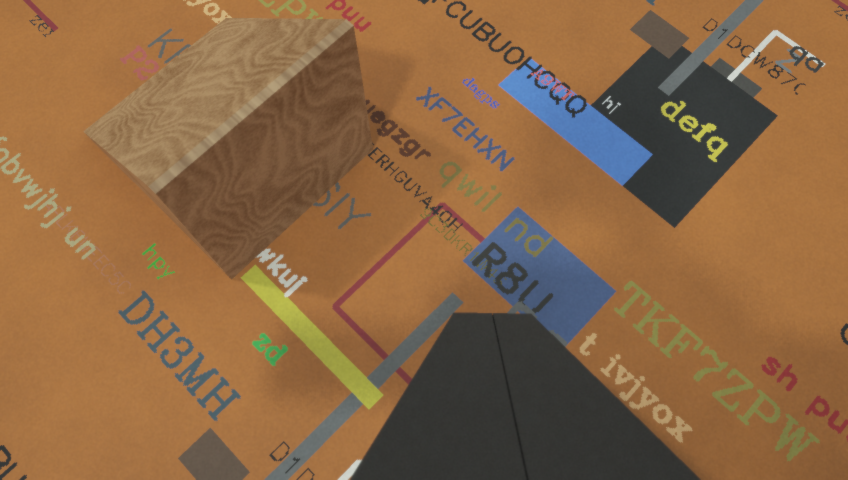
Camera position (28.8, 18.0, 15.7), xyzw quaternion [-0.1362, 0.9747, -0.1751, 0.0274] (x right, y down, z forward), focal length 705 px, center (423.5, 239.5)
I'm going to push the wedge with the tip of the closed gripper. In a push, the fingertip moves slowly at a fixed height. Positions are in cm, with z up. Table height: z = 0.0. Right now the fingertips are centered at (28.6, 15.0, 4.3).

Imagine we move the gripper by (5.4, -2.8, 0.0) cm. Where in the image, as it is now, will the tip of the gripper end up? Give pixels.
(247, 104)

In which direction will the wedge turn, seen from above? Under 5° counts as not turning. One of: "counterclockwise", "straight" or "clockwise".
straight

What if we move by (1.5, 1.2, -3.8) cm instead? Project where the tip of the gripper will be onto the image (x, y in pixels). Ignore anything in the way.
(393, 401)

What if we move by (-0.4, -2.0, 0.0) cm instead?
(543, 224)

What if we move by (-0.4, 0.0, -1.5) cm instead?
(504, 350)

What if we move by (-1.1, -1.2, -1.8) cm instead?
(555, 302)

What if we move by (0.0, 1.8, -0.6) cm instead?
(461, 438)

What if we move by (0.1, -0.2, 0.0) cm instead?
(489, 311)

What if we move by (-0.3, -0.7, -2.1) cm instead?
(506, 319)
